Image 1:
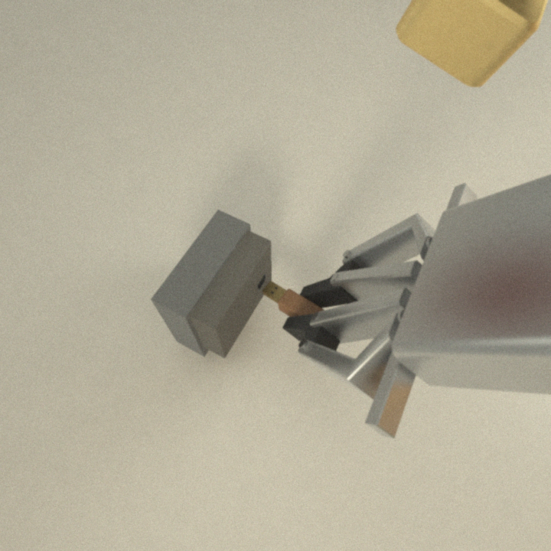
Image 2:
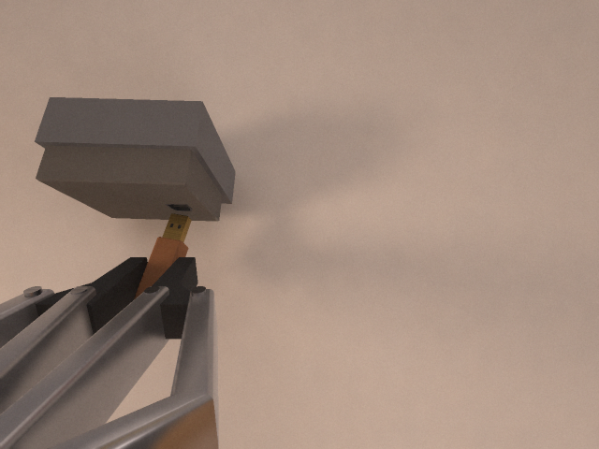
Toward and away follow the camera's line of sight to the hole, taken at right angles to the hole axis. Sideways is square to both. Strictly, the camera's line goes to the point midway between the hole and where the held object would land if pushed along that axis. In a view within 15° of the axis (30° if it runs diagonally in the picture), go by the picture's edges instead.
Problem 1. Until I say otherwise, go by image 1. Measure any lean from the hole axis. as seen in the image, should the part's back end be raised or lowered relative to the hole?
it should be raised.
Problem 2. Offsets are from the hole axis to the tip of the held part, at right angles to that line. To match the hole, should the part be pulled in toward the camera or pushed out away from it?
Pulled in
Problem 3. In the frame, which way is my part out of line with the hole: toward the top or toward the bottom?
bottom
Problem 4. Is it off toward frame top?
No
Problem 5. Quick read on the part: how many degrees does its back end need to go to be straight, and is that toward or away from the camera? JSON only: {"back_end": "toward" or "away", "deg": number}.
{"back_end": "away", "deg": 8}
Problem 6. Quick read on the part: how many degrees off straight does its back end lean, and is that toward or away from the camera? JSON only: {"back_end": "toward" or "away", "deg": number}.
{"back_end": "toward", "deg": 8}
